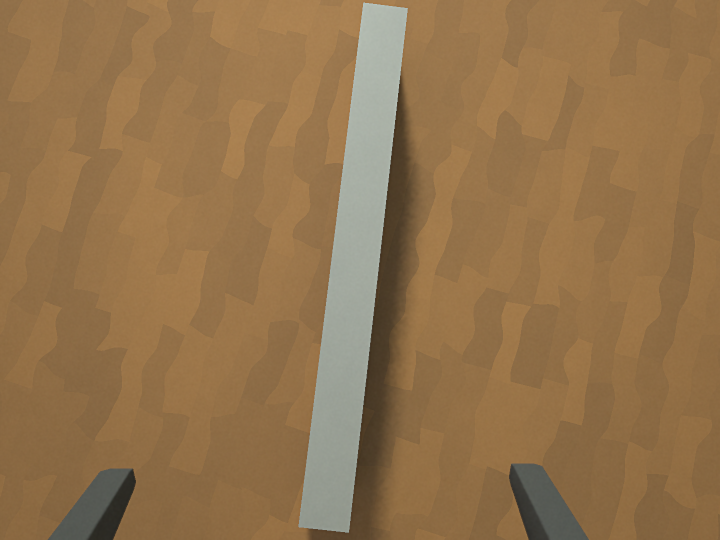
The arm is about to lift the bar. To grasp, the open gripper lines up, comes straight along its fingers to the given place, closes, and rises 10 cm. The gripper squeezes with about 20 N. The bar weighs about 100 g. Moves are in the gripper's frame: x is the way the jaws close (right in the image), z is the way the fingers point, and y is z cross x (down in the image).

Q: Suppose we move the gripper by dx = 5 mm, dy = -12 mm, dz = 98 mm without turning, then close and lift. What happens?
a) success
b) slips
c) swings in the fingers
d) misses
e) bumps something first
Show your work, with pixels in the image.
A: Open fingertips: (238, 258) and (450, 258)
Their height above the table: 19 mm
Way in: clear.
The fingers overlap it by 16 mm from their tips.
Width at the pads: 18 mm
Once gripped, the pads press on it about 5° from head-on.
Weight: about 100 g
Center of mass: (355, 257)
The pads can hold that.
Answer: a
